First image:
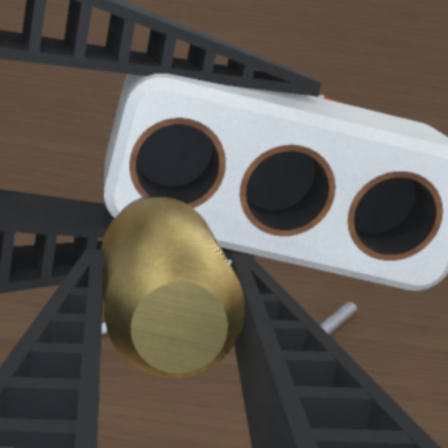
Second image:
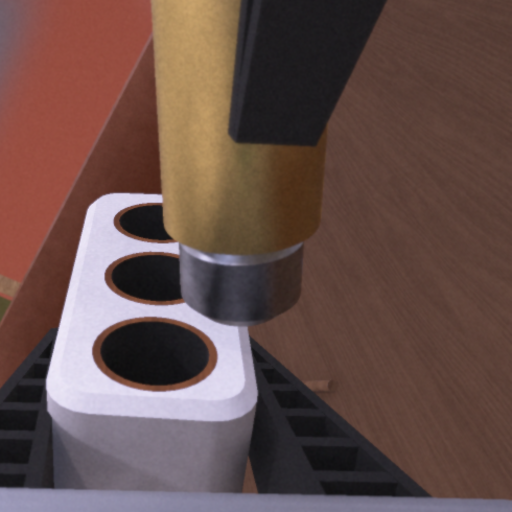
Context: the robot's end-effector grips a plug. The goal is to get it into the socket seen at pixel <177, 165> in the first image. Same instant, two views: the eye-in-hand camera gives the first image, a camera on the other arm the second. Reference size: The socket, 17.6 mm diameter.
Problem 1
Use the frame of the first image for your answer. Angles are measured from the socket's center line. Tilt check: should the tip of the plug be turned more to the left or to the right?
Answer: right
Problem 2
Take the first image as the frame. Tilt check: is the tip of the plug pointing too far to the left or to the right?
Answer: left
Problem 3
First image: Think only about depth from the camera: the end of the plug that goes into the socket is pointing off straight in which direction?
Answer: Away from the camera
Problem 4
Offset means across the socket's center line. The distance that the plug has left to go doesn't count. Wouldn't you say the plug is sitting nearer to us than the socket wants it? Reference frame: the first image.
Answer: No
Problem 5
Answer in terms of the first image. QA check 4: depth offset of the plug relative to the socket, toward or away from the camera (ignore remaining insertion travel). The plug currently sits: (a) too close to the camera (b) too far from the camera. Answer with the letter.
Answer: b
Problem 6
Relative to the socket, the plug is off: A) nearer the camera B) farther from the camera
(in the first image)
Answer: B
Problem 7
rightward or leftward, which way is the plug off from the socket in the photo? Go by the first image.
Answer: leftward
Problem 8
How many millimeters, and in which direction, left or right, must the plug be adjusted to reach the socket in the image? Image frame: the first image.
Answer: 8 mm, right
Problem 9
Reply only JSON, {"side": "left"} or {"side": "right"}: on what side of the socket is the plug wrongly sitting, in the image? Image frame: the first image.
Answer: {"side": "left"}
